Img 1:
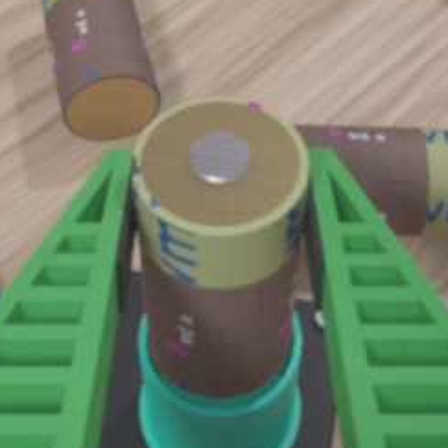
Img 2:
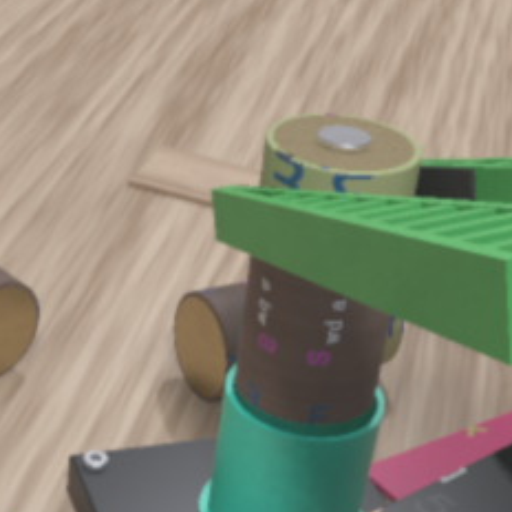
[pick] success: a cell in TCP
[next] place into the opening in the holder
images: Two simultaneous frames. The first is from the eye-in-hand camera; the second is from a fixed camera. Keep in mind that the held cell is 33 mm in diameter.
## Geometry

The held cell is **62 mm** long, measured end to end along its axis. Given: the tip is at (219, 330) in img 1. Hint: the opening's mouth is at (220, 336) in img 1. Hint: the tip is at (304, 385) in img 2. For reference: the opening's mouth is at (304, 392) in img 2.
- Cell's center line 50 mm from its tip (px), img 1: (220, 196)
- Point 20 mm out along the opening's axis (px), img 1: (220, 292)
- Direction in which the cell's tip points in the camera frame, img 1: [0.00, 0.73, 0.68]
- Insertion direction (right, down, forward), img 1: [0.00, 0.70, 0.71]
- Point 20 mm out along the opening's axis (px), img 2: (318, 320)
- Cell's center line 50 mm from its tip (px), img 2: (336, 189)
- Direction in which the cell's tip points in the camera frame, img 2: [-0.06, 0.85, 0.52]
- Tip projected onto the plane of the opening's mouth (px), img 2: (303, 392)
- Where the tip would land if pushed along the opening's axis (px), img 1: (219, 334)

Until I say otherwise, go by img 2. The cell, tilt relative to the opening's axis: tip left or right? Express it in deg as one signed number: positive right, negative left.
1.4

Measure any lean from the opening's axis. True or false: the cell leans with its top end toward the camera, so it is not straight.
False

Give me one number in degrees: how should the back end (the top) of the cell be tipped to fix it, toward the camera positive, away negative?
+2.1°

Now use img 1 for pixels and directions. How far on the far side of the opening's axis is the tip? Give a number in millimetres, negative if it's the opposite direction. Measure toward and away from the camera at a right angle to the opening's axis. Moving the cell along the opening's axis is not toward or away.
0.3
